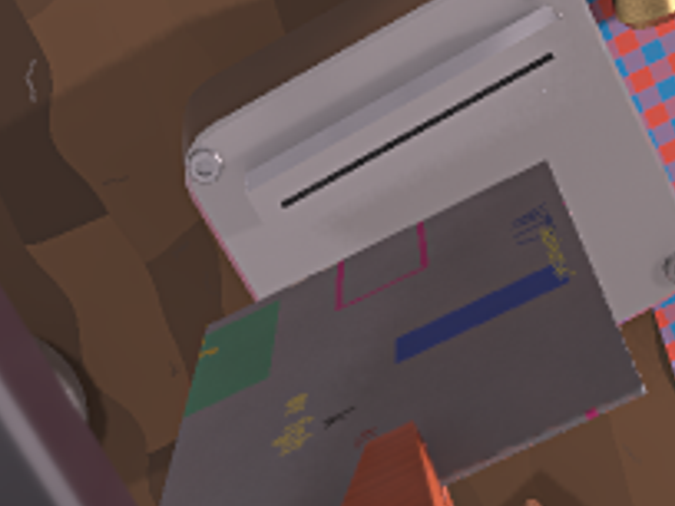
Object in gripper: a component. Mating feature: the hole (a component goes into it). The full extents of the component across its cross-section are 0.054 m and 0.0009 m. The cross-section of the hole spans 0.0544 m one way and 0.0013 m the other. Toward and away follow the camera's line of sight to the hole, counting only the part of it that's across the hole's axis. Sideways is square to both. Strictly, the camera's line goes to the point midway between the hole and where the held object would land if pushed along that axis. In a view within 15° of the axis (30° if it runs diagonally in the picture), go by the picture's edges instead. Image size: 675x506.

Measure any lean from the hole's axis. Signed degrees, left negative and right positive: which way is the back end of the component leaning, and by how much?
-5°

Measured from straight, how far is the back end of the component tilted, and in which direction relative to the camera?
4°, toward the camera

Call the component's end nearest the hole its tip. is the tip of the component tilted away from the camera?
yes

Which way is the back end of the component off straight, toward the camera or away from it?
Toward the camera, by 4°.

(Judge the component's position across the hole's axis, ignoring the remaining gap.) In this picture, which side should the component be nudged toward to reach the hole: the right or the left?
It should be nudged toward the right.

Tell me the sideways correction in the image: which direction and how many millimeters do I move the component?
Right, 13.3 mm

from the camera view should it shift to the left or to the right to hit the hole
to the right
